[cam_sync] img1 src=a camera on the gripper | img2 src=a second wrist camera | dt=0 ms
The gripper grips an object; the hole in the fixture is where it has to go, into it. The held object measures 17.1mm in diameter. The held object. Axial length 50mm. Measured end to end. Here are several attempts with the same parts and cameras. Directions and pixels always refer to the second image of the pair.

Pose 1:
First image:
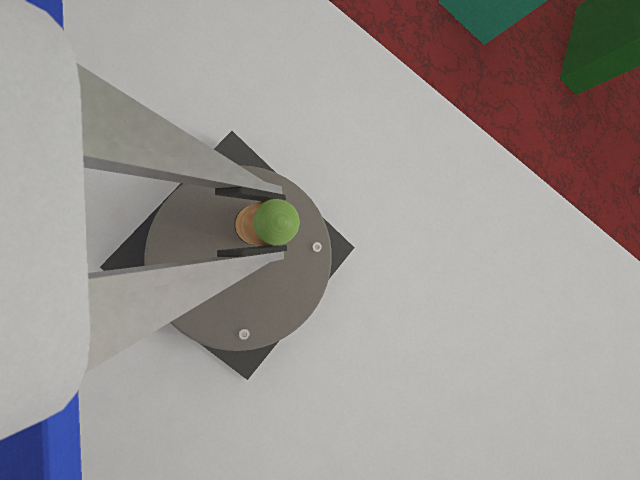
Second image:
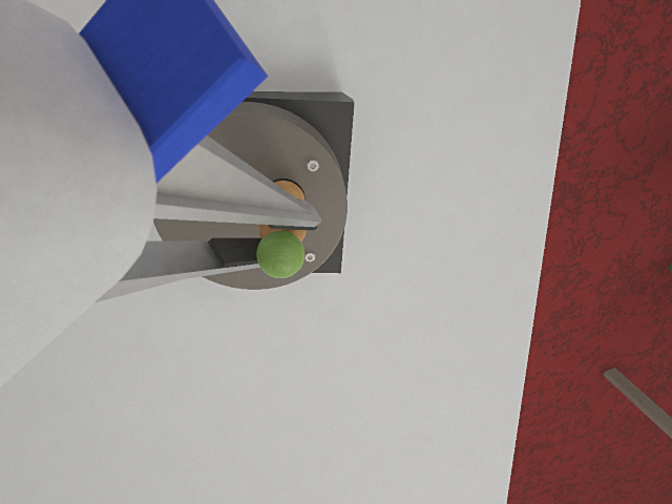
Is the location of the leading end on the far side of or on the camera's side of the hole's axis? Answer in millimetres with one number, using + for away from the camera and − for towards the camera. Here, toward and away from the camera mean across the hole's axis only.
0.0

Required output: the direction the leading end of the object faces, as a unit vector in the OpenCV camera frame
[-0.08, -0.51, 0.85]

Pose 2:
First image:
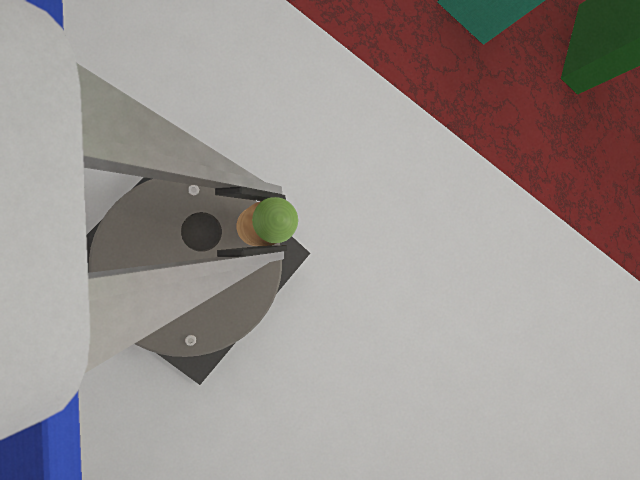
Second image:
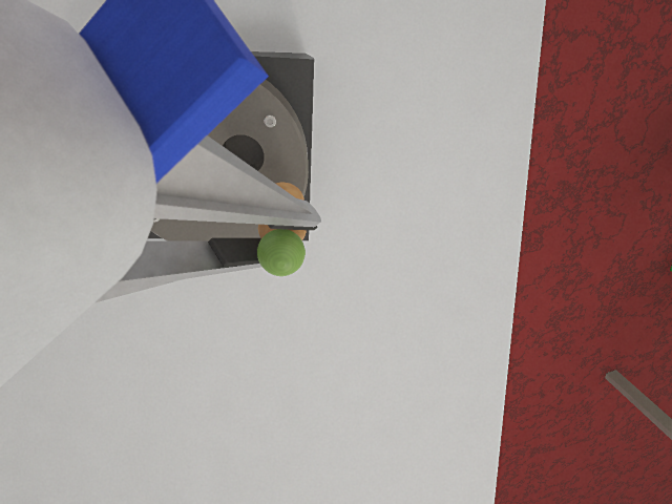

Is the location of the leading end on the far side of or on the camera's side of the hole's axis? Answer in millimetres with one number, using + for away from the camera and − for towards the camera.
+11.7

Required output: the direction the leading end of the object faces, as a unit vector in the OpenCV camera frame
[-0.09, -0.48, 0.87]

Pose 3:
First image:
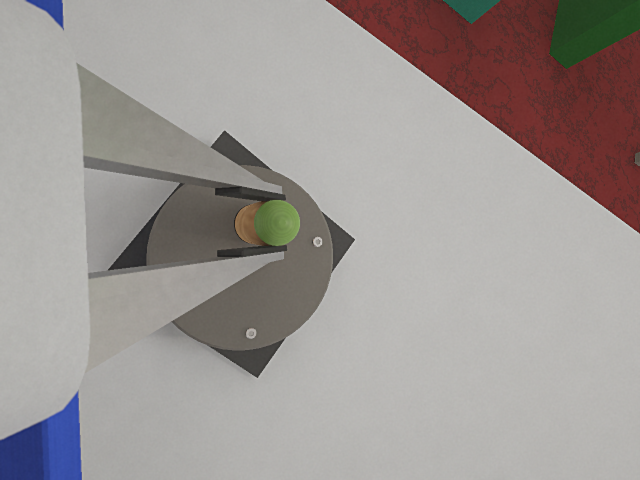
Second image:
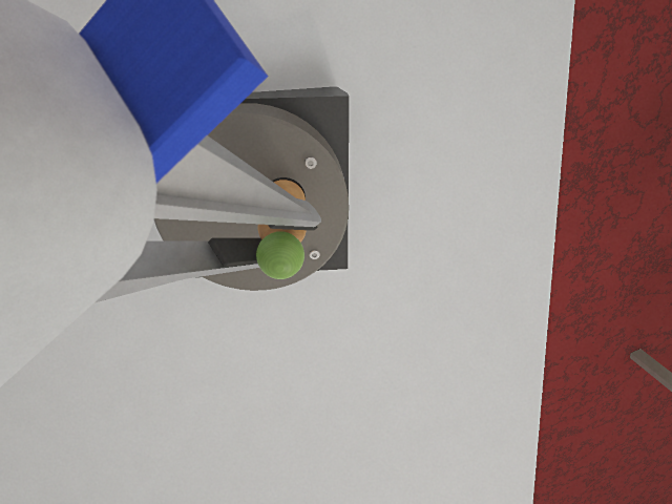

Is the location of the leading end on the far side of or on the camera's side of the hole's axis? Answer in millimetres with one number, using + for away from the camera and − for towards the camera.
+0.1

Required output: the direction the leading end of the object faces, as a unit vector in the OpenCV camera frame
[-0.08, -0.53, 0.85]

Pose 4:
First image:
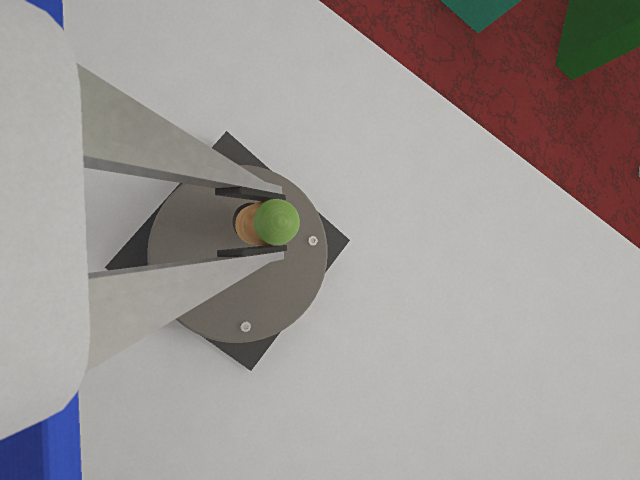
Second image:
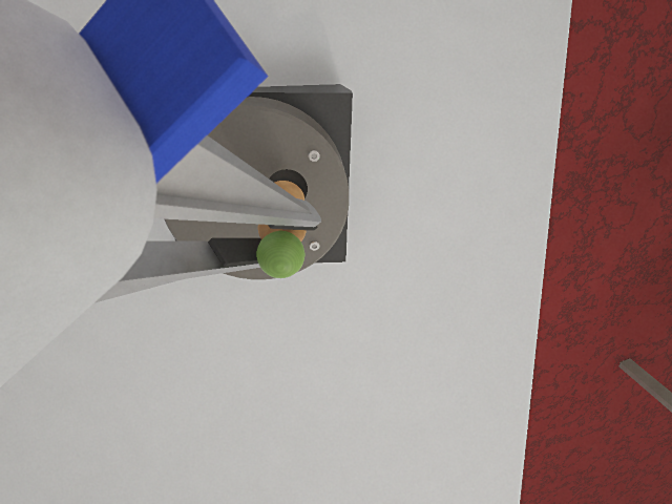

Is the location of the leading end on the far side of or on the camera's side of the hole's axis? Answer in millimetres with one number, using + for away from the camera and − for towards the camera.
+1.2

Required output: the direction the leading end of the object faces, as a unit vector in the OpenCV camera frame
[-0.08, -0.52, 0.85]

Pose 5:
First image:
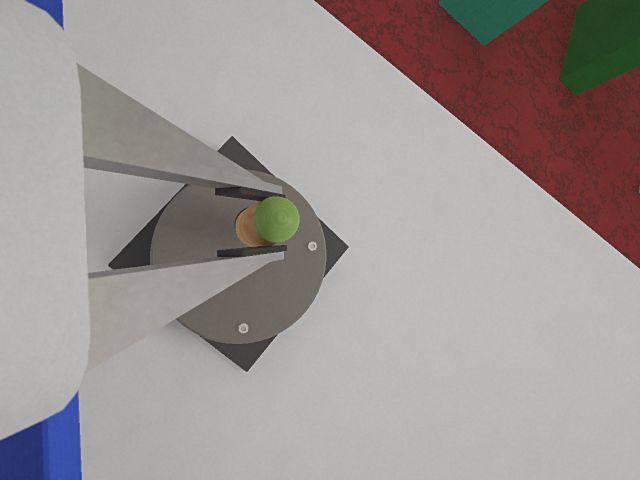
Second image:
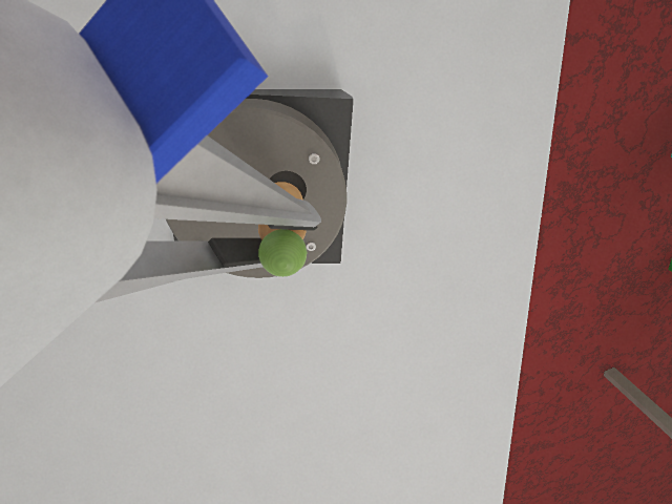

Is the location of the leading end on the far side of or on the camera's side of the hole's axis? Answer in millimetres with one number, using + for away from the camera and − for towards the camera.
-0.2

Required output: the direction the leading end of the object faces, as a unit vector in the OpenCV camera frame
[-0.12, -0.49, 0.86]
